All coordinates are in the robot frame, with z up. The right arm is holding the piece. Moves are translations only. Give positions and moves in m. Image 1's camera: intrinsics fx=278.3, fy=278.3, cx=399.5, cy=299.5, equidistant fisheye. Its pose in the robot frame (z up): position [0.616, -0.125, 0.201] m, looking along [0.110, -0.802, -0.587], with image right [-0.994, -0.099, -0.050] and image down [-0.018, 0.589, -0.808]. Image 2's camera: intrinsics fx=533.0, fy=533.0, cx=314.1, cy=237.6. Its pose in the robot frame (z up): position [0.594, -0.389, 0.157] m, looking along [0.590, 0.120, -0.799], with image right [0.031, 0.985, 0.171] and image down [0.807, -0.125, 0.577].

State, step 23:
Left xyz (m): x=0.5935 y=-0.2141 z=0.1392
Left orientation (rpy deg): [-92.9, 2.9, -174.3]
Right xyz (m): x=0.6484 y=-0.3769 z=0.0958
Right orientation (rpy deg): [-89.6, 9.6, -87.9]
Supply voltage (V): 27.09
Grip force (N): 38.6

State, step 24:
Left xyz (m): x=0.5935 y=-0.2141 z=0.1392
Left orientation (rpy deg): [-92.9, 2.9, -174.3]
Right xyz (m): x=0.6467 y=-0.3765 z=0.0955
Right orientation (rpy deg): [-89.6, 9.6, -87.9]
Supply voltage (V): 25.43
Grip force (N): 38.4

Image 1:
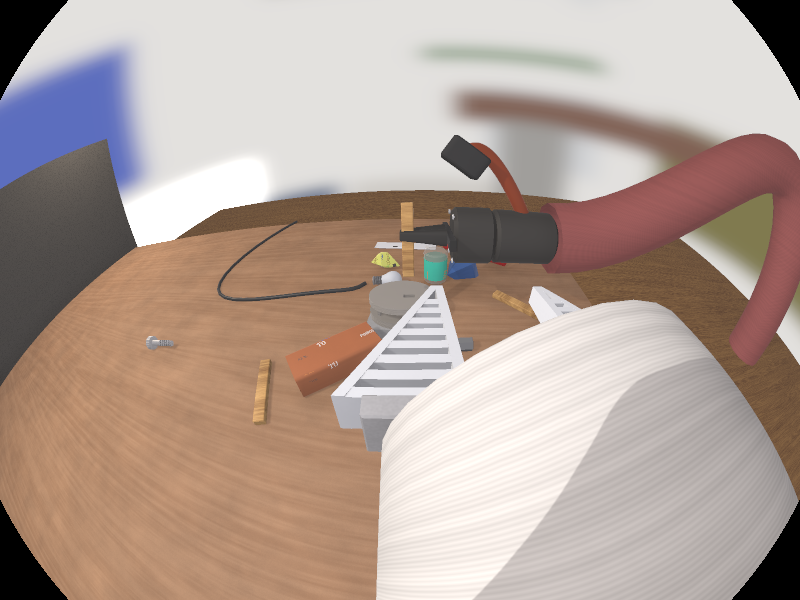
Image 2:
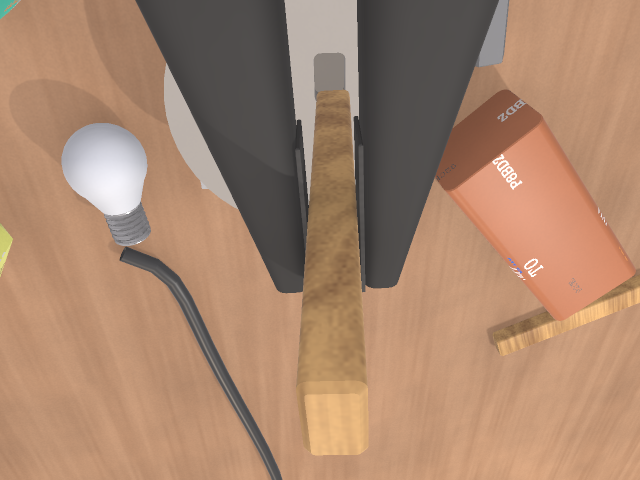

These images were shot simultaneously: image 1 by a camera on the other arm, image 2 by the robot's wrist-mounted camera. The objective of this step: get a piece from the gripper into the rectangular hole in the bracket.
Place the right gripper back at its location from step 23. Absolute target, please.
x=0.6484 y=-0.3769 z=0.0958
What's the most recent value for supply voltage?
25.43 V
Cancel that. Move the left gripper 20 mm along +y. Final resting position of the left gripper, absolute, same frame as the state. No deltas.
x=0.5935 y=-0.1941 z=0.1392
